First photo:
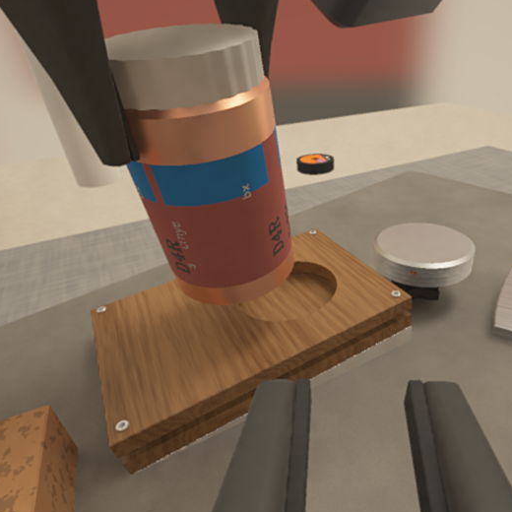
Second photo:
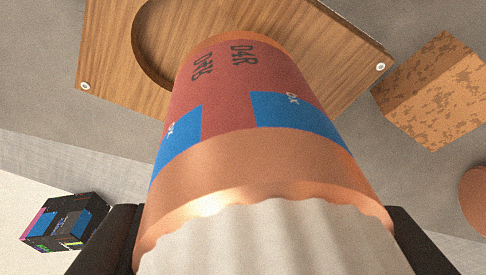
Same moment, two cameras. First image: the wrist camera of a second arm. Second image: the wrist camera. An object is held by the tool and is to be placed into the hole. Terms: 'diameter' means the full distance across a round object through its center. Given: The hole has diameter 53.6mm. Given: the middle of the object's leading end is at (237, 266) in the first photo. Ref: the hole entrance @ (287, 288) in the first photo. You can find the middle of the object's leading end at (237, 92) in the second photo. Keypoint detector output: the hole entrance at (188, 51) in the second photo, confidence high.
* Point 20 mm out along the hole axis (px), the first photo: (280, 256)
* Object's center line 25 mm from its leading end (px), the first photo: (224, 220)
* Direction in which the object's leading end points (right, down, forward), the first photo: [0.04, 0.73, 0.68]
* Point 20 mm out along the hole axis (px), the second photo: (181, 72)
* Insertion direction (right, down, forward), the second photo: [0.00, -0.70, 0.71]
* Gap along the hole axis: 27.3 mm
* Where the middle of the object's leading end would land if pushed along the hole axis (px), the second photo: (238, 61)
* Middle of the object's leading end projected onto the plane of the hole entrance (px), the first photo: (250, 313)
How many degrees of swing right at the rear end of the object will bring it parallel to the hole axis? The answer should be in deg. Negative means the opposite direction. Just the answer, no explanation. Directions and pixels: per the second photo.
-4
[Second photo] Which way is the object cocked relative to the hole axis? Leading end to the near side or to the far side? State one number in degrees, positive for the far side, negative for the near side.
7
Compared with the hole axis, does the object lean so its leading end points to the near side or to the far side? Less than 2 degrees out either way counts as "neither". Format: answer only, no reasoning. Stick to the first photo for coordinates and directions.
Far side
